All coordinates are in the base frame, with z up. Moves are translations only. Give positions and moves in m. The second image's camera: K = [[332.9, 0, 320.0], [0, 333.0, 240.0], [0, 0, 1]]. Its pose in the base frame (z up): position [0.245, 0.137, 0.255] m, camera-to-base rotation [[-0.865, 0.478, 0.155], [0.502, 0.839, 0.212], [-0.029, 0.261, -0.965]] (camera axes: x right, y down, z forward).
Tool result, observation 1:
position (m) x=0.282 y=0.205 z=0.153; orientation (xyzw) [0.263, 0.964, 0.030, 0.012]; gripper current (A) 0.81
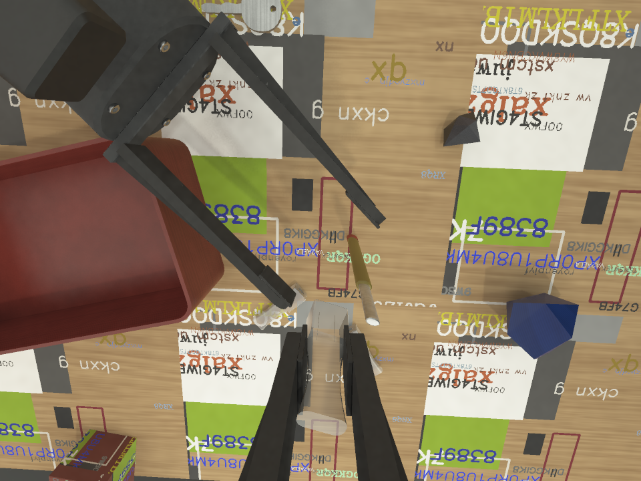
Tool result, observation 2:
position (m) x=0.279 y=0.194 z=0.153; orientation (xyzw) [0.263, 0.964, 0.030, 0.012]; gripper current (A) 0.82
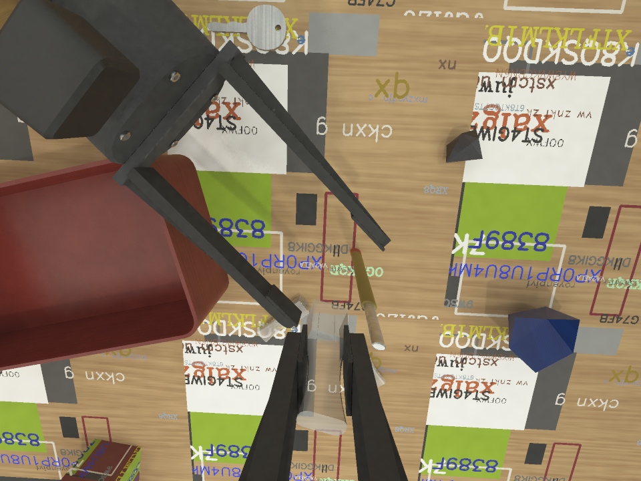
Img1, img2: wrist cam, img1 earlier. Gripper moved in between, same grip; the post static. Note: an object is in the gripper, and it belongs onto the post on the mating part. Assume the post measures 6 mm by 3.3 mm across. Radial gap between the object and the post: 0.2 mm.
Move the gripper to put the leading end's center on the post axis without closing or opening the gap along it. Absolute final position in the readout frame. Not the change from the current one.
x=0.268 y=0.218 z=0.153
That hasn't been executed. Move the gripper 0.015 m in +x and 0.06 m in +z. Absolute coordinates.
x=0.294 y=0.194 z=0.213
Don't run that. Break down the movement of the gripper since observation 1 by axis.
x=-0.003 y=-0.011 z=0.000
